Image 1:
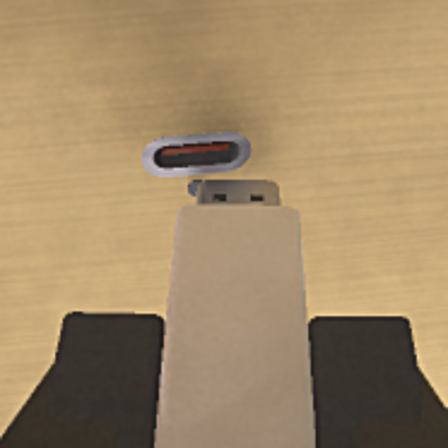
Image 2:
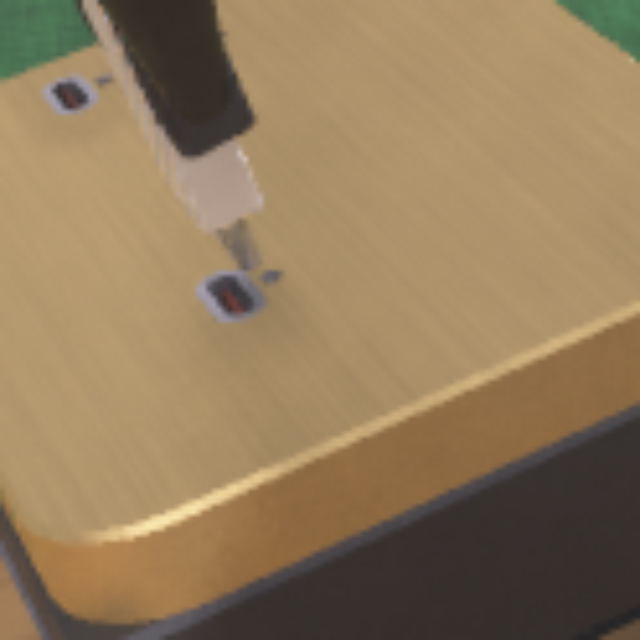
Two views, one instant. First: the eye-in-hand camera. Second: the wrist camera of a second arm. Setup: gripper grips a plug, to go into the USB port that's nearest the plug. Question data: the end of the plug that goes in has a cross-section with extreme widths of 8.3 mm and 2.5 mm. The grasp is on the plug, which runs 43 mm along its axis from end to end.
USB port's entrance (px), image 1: [196, 154]
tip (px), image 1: [238, 188]
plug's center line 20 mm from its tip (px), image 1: [236, 324]
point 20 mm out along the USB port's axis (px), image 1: [225, 302]
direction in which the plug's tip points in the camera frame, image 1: [-0.01, -0.58, 0.81]
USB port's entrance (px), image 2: [230, 295]
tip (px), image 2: [240, 248]
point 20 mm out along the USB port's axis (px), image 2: [168, 113]
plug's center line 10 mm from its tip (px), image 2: [205, 171]
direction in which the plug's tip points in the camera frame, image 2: [0.23, 0.70, 0.67]
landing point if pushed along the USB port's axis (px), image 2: [247, 268]
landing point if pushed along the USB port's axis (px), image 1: [235, 174]

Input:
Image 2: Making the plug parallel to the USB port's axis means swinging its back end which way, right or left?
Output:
right

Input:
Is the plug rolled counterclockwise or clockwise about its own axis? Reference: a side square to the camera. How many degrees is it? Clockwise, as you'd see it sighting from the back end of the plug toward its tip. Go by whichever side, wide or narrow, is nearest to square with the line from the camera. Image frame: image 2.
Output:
Hard to tell from this view: somewhere between 11° clockwise and 18° counterclockwise. A closer look or another angle would help.

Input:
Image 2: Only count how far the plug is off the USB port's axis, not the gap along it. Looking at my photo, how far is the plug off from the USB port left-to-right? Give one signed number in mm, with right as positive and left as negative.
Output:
+2 mm

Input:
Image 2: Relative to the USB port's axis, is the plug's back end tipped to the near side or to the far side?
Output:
near side

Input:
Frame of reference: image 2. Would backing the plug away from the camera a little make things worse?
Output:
Yes

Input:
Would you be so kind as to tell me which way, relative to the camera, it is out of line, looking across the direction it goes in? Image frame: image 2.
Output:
Away from the camera
